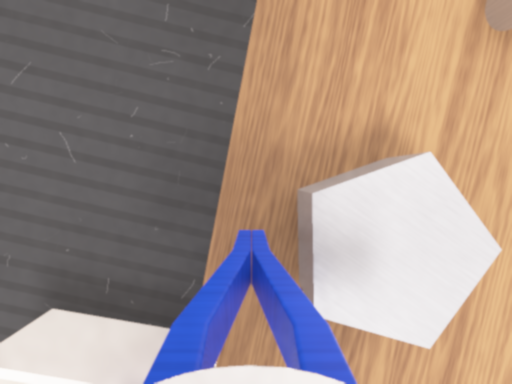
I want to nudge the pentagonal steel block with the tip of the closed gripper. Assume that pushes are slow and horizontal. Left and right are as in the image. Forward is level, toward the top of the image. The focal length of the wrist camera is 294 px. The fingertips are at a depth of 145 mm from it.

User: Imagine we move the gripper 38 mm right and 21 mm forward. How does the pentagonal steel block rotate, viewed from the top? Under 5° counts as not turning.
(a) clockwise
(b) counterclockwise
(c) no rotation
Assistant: a

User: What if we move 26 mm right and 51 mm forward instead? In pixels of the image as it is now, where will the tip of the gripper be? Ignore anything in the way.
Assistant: [304, 141]

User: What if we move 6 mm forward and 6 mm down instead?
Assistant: [251, 232]

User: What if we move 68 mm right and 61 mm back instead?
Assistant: [385, 365]

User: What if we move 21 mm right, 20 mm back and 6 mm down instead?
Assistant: [292, 282]

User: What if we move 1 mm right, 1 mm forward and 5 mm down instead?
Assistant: [254, 243]

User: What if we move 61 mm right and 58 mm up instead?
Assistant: [455, 292]
